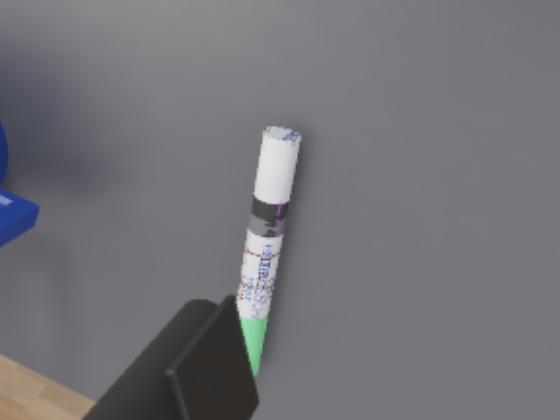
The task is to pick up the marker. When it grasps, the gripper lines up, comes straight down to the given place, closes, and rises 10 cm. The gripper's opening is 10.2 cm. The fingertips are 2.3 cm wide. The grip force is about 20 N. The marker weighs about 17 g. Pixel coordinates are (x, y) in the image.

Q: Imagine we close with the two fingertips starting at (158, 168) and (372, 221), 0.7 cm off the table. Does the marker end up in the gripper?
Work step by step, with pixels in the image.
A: Way in: clear.
The fingers overlap it by 0.9 cm from their tips.
Width at the pads: 1.5 cm
Once gripped, the pads press on it head-on.
Weight: about 17 g
Center of mass: (260, 262), 3.7 cm horizontally from the middle of where it's gripped
The pads can hold that.
Answer: Yes
